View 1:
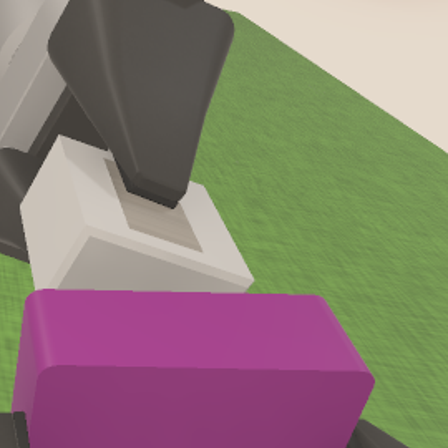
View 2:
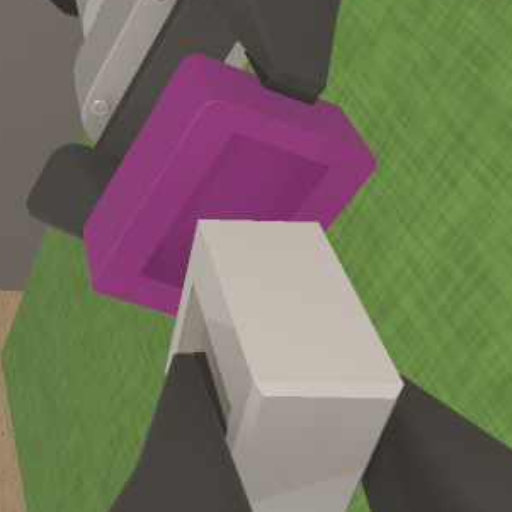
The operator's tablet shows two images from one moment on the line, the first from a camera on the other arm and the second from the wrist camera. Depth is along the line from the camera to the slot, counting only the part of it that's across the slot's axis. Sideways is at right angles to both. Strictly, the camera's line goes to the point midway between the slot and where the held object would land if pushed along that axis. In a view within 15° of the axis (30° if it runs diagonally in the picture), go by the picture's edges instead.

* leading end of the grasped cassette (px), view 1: (146, 296)
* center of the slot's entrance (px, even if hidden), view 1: (150, 371)
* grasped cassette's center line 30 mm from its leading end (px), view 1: (115, 208)
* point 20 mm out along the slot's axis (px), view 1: (126, 297)
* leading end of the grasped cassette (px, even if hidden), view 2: (235, 296)
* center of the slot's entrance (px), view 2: (230, 223)
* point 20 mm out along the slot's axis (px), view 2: (258, 297)
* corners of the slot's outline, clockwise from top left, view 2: (233, 132), (330, 166), (227, 302), (138, 275)
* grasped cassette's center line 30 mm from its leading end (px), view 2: (286, 440)
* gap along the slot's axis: 17.8 mm
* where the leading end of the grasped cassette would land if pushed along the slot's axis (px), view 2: (212, 231)
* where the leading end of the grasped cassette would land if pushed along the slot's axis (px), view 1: (170, 362)
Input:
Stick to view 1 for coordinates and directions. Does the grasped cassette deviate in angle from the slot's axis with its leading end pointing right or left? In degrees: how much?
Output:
0°
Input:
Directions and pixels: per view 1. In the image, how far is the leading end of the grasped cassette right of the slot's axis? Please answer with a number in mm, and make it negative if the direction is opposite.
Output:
3.7
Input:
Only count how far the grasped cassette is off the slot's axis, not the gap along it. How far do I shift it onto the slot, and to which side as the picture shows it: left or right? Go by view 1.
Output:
3.7 mm to the left
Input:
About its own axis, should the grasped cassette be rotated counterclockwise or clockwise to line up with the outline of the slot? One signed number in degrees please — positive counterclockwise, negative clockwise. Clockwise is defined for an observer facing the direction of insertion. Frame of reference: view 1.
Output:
-20
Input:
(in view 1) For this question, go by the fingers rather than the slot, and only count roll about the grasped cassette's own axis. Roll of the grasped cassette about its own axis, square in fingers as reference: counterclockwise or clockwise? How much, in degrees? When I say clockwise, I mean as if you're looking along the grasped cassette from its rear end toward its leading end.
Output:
clockwise, 2°
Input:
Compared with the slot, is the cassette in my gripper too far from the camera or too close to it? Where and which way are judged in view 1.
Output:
It's too close to the camera.
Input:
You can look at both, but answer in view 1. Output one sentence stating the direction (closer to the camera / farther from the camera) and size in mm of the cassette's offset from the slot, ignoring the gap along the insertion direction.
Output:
The cassette is 0.9 mm closer to the camera.
